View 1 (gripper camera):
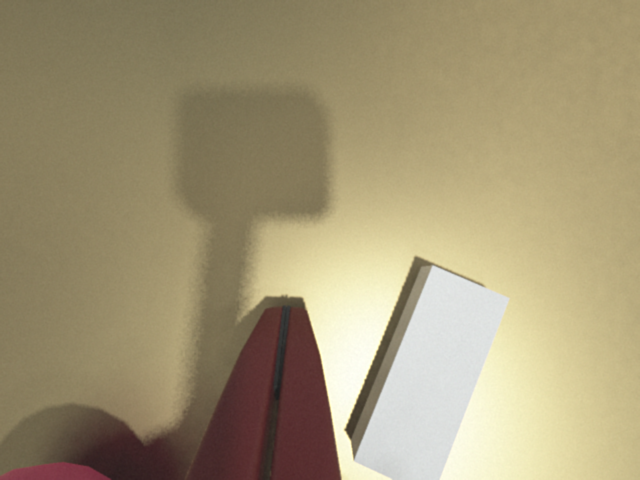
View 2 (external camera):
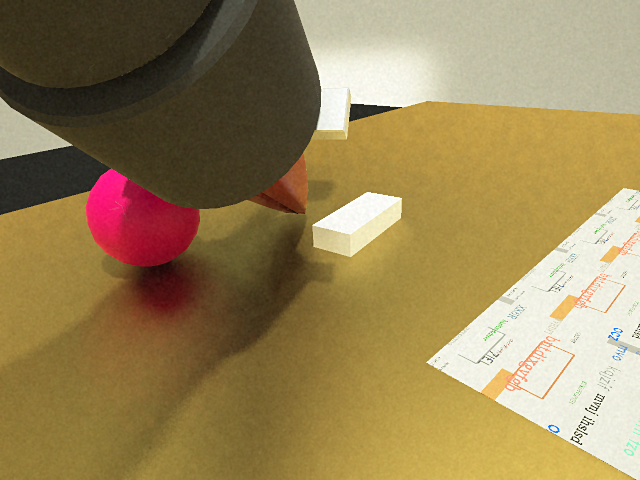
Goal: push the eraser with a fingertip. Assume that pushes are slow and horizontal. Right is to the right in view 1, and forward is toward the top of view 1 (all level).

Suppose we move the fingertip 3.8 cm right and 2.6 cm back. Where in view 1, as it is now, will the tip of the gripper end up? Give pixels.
(430, 412)

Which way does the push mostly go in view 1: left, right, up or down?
right

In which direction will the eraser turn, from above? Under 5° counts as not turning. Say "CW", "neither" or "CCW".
CCW
